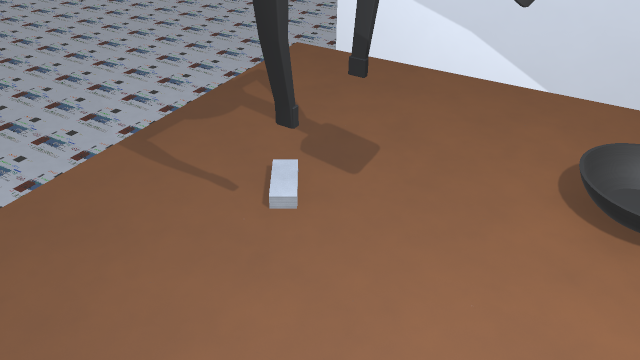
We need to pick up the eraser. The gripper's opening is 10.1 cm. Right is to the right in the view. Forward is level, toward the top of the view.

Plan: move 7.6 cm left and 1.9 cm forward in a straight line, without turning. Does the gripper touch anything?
No.
